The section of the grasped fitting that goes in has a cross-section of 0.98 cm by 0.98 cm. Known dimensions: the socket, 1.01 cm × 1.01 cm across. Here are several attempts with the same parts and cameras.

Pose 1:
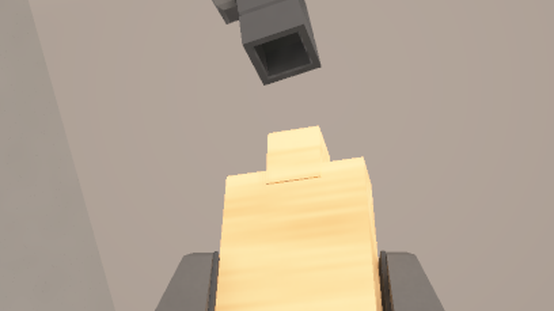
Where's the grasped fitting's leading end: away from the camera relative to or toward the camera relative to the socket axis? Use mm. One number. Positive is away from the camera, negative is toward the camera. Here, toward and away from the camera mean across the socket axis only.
-0.1

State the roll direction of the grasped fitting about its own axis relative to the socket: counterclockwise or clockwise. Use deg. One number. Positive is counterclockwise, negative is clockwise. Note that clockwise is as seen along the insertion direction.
-3.3

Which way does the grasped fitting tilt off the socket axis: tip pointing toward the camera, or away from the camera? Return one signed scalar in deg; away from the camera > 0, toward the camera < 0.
-0.8

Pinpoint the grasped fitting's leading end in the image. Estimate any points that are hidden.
[299, 144]

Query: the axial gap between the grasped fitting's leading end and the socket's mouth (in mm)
25.0 mm

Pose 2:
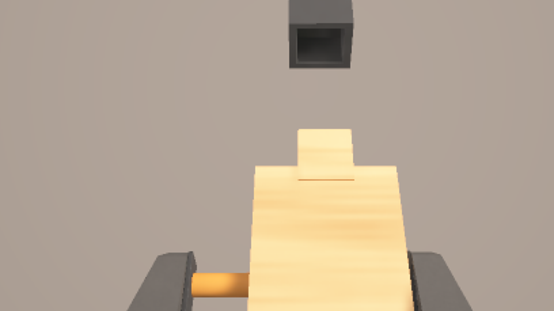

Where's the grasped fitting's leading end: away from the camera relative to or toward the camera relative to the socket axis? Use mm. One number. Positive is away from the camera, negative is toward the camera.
0.0

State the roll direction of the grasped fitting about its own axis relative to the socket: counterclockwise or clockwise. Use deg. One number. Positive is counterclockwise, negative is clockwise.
0.0

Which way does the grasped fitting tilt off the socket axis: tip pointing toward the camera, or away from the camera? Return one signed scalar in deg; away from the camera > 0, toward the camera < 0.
0.0

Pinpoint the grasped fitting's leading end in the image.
[323, 144]

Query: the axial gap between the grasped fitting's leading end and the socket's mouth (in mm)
26.8 mm

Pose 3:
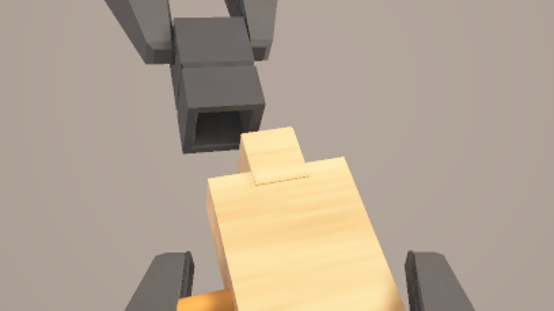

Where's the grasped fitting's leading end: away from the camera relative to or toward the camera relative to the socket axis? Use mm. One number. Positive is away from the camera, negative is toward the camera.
5.1

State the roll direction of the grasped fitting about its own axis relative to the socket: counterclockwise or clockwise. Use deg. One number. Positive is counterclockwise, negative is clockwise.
3.0

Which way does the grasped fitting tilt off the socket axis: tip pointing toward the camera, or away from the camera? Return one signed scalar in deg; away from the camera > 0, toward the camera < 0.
0.8

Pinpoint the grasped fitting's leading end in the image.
[263, 145]

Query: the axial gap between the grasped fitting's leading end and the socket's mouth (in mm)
2.0 mm
